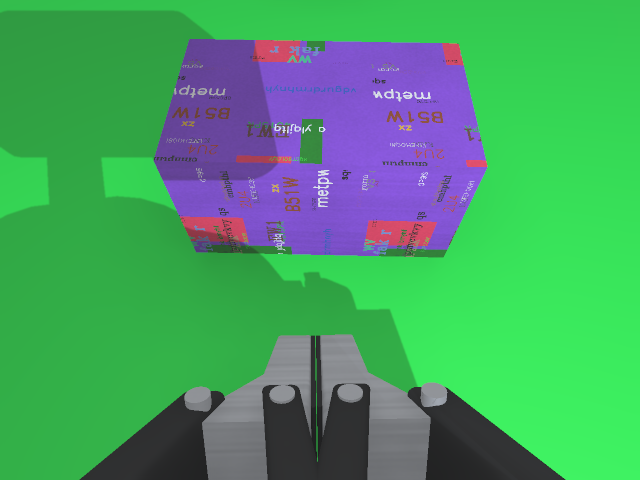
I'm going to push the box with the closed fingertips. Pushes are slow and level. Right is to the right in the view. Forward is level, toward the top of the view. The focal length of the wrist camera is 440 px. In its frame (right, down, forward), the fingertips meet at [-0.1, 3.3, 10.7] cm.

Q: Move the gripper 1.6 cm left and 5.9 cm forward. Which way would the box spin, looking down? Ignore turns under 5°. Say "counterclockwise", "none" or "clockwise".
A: clockwise
